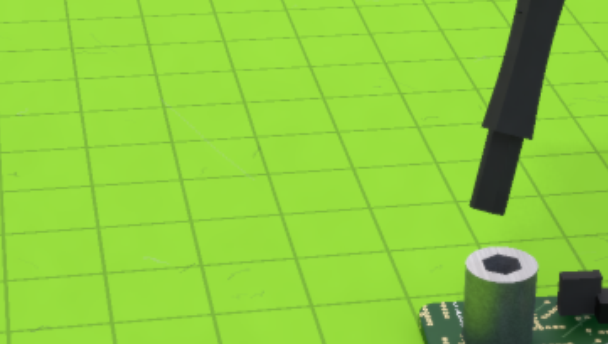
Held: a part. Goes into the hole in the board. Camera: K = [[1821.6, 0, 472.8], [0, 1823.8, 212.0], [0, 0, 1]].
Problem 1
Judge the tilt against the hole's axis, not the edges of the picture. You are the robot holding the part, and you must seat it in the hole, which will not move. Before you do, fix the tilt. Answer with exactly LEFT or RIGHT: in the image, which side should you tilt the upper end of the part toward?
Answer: LEFT
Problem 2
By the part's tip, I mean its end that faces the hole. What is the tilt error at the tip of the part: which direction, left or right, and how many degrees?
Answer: Left, 10.8°
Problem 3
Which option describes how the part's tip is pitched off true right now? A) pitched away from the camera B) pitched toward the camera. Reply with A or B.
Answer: B
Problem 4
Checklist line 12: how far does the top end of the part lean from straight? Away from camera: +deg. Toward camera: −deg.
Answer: 25.0°
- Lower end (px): [486, 211]
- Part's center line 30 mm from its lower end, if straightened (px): [496, 44]
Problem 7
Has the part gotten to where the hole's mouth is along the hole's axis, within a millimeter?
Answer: No
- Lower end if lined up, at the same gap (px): [505, 206]
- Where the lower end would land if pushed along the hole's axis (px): [482, 269]
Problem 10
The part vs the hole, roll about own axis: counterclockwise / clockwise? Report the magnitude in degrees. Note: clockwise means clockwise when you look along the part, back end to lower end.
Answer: Counterclockwise, 0.3°
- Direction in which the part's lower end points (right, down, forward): [-0.25, 0.97, 0.05]
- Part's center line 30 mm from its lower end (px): [531, 36]
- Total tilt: 27.1°
